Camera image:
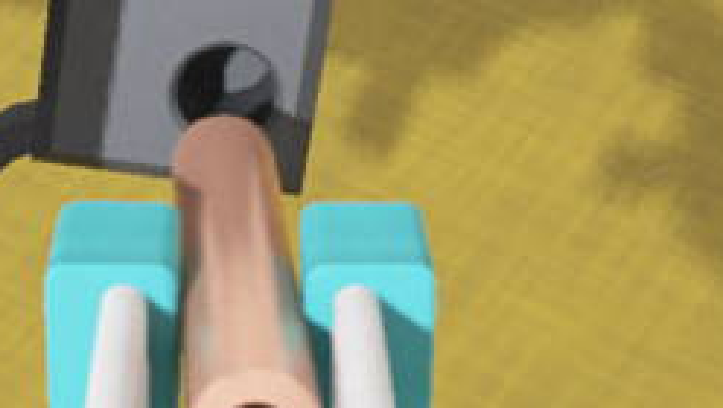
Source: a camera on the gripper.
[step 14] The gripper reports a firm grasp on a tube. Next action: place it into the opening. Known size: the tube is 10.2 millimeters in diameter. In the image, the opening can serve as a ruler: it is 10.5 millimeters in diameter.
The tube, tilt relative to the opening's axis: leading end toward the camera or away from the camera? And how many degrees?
toward, 0.7°

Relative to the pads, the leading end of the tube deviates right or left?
left

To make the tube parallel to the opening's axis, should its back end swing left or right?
left

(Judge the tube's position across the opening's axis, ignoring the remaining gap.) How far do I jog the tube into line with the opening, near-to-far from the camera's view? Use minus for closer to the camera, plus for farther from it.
-3.1 mm
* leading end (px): (222, 163)
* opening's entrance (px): (225, 96)
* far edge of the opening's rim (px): (224, 143)
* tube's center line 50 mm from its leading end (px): (251, 403)
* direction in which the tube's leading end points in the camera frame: [-0.03, -0.35, 0.94]
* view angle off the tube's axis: 21.6°
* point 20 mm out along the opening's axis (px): (223, 164)
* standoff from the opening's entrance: 11.7 mm
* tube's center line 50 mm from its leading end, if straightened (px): (217, 396)
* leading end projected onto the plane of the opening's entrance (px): (223, 124)
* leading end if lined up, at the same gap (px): (224, 134)
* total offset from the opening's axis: 3.1 mm
